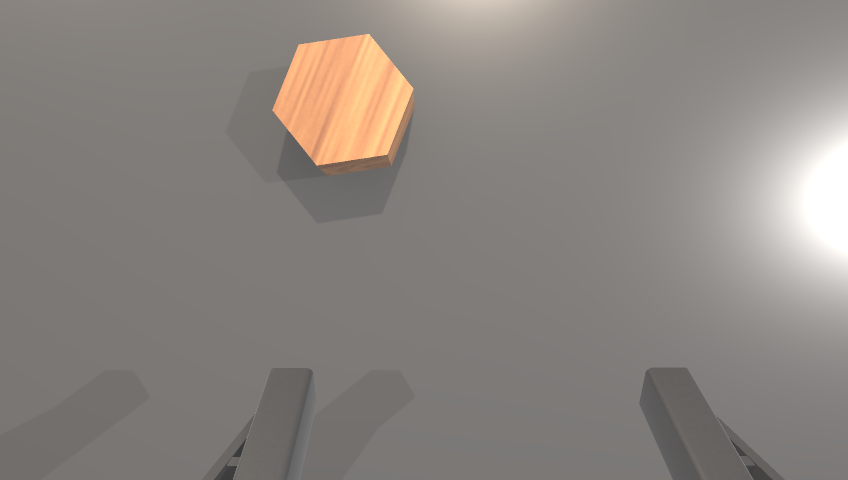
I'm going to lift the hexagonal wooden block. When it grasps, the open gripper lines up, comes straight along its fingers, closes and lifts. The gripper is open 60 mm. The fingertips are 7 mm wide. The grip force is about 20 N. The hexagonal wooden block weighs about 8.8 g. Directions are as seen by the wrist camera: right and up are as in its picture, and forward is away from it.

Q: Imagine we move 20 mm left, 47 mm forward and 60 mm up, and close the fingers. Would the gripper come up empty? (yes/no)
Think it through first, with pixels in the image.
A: Open fingertips: (269, 113) and (499, 112)
Their height above the table: 11 mm
Way in: clear.
The fingers overlap it by 9 mm from their tips.
Width at the pads: 33 mm
Once gripped, the pads press on it about 10° from head-on.
Weight: about 8.8 g
Center of mass: (347, 108)
The pads can hold that.
Answer: no

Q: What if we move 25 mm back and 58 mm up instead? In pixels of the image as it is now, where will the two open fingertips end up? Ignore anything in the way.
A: (285, 26) and (701, 25)

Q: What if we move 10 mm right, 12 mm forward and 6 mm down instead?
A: (373, 402) and (668, 402)

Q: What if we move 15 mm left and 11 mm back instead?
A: (215, 402) and (576, 402)
